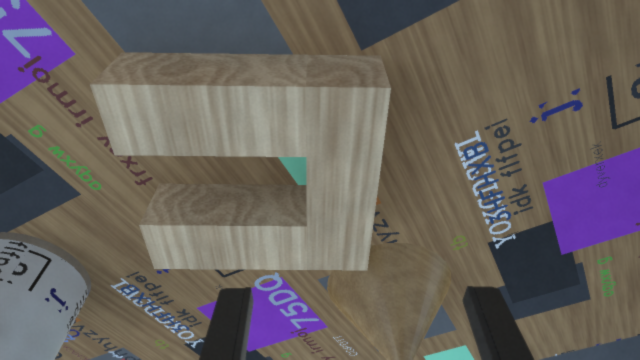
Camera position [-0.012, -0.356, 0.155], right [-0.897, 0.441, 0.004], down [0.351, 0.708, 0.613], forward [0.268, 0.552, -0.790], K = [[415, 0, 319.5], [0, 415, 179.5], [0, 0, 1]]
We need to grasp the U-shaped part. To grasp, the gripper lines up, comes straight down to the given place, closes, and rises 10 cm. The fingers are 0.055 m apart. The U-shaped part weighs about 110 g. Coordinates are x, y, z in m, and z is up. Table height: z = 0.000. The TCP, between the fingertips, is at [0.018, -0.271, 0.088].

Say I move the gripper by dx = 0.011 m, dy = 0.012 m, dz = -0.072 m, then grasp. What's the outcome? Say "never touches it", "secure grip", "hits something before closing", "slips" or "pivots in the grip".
secure grip

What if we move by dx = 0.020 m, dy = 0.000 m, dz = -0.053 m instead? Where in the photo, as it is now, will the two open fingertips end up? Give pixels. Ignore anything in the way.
[224, 190] and [370, 189]
